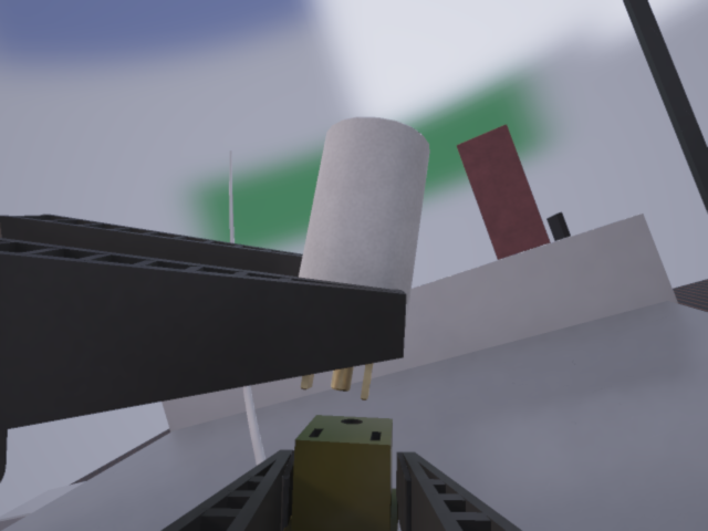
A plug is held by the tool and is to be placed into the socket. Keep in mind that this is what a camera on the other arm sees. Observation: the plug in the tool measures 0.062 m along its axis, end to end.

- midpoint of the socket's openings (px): (348, 428)
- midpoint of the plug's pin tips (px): (337, 392)
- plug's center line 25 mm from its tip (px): (355, 284)
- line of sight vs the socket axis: 75.6°
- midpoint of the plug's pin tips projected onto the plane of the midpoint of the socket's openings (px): (336, 427)

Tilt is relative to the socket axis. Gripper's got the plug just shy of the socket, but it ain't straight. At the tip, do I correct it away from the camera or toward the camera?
Away

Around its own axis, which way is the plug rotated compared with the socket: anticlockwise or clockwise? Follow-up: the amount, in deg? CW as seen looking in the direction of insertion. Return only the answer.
2.1° anticlockwise

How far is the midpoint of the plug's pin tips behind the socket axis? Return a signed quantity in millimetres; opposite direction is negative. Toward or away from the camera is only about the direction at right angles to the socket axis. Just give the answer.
0.2

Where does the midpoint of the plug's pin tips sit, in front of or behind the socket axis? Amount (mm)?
0.2 mm behind

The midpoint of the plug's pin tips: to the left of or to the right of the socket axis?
left

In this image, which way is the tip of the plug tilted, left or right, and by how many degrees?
Left, 8.1 degrees
